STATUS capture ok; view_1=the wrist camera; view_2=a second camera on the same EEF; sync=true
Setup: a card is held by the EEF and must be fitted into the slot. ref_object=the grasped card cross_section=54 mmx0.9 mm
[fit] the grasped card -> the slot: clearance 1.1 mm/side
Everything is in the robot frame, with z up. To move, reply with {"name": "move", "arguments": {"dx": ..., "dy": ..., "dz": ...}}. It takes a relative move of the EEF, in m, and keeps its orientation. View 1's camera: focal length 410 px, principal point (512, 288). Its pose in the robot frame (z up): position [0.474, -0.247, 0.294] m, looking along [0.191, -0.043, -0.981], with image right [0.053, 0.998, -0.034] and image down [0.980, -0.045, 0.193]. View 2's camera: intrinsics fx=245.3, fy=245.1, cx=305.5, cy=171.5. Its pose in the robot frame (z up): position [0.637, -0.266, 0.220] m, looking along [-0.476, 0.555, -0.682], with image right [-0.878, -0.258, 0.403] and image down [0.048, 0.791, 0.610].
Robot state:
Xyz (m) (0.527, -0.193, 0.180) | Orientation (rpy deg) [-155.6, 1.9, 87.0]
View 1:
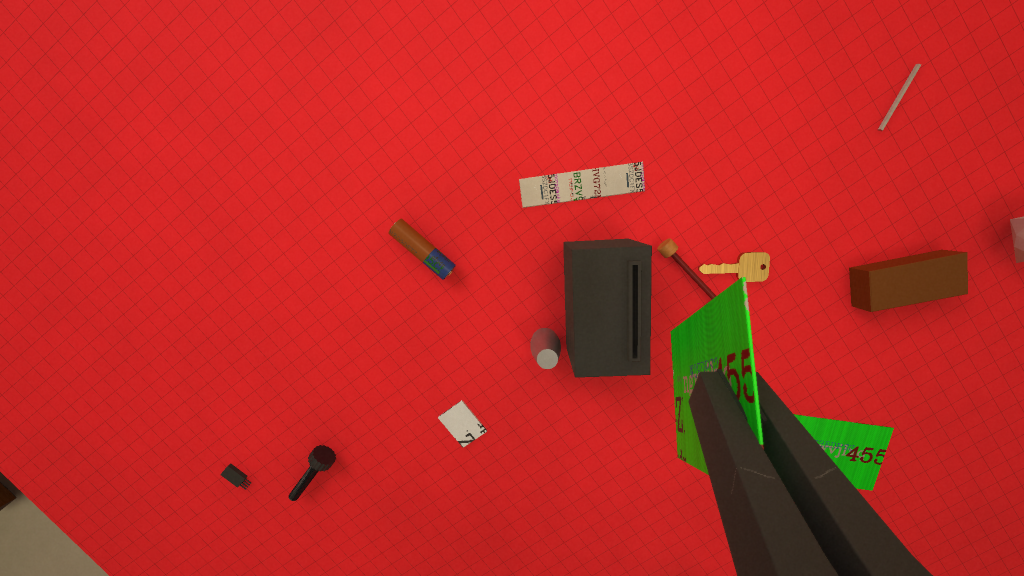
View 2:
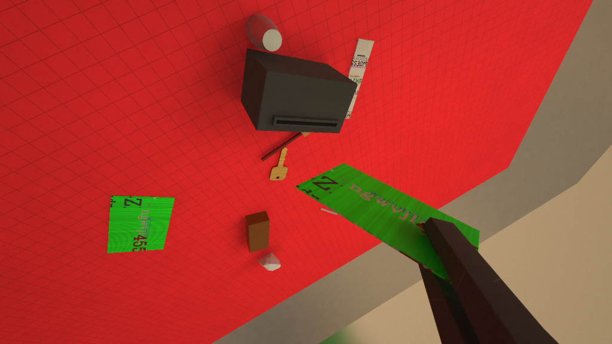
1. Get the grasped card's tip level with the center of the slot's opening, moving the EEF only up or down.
{"name": "move", "arguments": {"dx": 0.000, "dy": 0.000, "dz": -0.063}}

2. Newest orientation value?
[-155.6, 1.9, 87.0]
